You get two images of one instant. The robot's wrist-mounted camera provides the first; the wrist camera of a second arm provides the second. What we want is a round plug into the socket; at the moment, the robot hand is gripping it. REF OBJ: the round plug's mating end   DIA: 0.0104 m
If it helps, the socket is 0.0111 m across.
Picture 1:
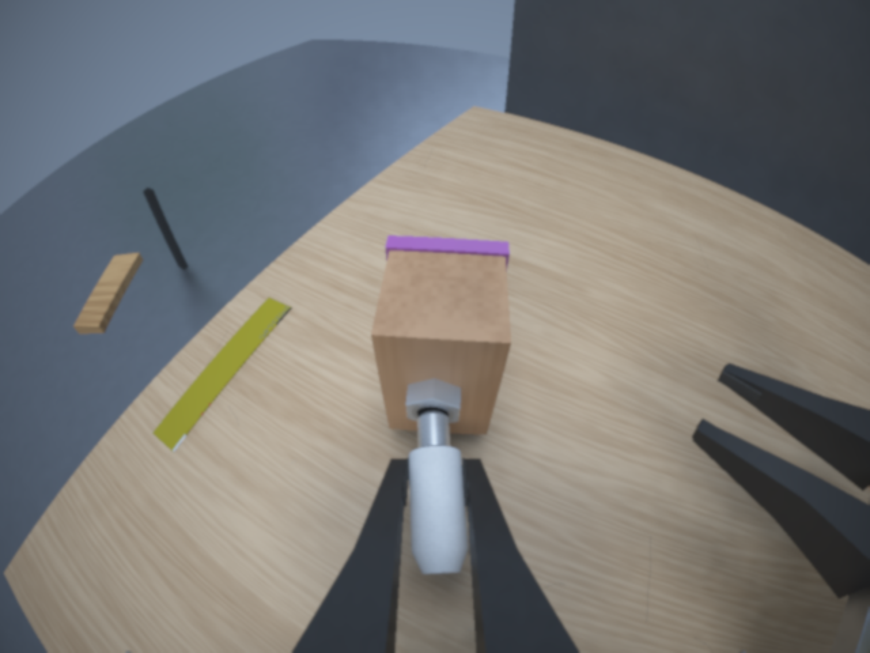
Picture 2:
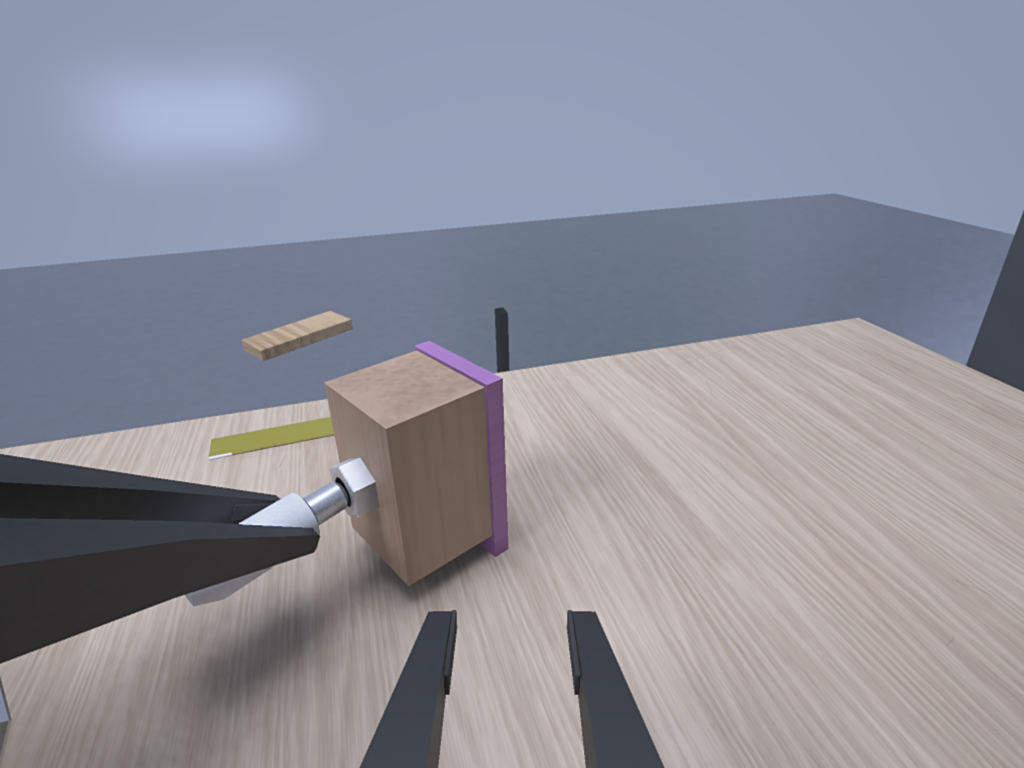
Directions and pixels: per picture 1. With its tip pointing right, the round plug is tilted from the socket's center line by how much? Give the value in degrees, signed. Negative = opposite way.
-6.8
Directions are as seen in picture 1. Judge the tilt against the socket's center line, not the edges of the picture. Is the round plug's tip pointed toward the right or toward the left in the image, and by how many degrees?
Toward the left, 6.8°
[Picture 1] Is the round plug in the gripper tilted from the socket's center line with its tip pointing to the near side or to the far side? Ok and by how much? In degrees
2.7° to the near side
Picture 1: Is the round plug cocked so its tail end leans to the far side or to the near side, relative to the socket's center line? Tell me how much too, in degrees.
2.7° to the far side
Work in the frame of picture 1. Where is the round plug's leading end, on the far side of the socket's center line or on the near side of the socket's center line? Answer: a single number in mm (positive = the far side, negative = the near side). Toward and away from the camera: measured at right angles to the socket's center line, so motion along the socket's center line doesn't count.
0.0
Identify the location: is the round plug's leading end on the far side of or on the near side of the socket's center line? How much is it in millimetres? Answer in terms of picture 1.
0.0 mm
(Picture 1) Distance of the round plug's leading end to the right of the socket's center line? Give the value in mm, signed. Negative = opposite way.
0.0
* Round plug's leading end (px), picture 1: [432, 415]
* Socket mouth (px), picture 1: [432, 413]
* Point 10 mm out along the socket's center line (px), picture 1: [430, 440]
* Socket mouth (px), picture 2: [343, 492]
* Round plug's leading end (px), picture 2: [341, 492]
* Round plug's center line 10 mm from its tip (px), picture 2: [315, 508]
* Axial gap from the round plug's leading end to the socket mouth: 0.6 mm
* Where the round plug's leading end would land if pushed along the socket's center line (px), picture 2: [343, 492]
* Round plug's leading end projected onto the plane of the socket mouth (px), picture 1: [432, 413]
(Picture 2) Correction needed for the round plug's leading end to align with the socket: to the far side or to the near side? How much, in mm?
0.0 mm
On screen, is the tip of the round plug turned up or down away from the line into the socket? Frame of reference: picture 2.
up
